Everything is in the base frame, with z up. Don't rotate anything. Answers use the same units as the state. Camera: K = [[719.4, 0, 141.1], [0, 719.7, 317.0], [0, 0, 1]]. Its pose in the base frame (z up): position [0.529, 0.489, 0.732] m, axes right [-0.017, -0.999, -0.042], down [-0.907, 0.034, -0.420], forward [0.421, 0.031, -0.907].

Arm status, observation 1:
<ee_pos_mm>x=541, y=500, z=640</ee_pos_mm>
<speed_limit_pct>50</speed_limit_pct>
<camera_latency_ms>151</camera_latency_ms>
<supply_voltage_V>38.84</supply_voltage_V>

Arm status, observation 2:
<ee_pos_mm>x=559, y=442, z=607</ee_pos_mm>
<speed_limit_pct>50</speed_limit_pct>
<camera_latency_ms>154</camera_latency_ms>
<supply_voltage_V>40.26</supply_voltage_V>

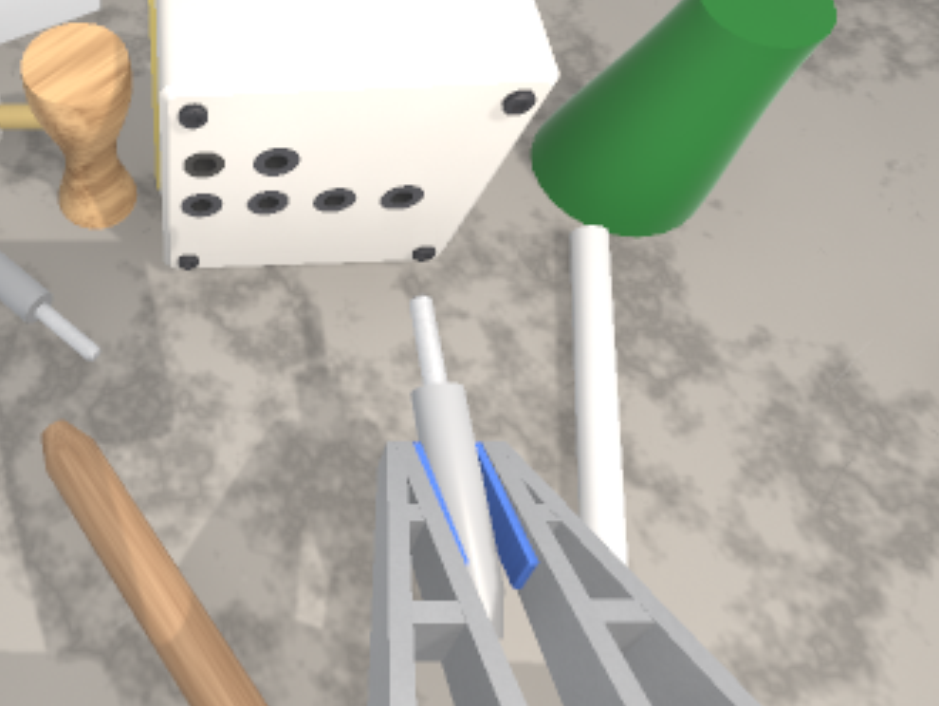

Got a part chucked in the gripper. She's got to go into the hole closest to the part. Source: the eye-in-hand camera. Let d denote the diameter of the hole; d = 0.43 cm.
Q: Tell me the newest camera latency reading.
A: 154 ms
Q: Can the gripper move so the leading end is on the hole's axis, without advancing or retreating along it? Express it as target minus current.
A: x=0, y=0, z=1
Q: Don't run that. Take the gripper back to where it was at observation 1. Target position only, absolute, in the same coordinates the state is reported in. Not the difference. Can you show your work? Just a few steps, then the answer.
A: Now at x=559, y=442, z=607
Move by x=-18, y=58, z=33
x: 559 - 18 = 541
y: 442 + 58 = 500
z: 607 + 33 = 640
So: x=541, y=500, z=640
